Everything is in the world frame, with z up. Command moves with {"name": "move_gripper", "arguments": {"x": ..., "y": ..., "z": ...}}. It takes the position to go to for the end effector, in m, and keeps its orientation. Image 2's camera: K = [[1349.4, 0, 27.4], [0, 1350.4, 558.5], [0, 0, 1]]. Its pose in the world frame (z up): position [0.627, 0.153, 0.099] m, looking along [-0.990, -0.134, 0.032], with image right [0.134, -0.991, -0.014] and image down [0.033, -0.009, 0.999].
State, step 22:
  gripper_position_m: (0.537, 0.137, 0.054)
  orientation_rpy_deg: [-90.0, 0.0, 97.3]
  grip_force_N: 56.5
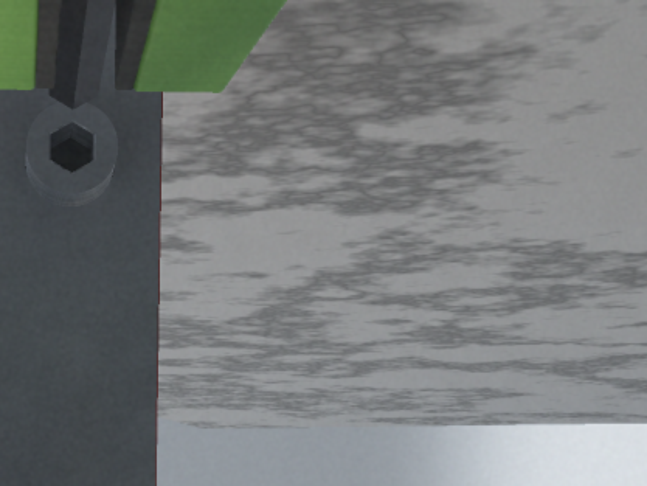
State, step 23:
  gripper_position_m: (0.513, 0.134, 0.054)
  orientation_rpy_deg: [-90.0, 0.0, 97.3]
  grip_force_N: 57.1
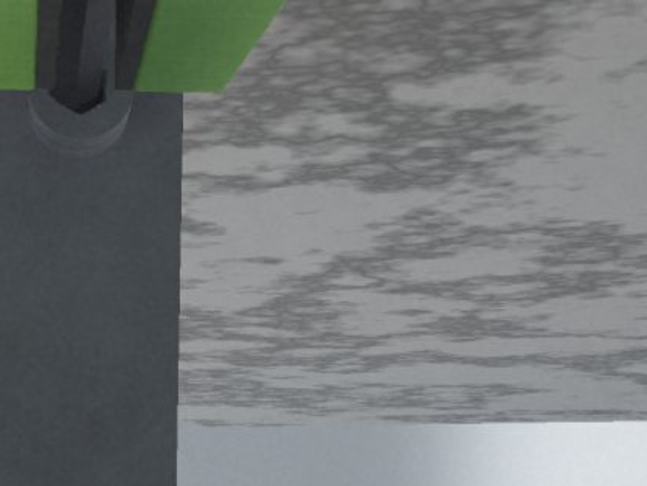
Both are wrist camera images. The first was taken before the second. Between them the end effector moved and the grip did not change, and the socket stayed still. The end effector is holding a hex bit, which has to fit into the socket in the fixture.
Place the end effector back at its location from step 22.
{"name": "move_gripper", "arguments": {"x": 0.537, "y": 0.137, "z": 0.054}}
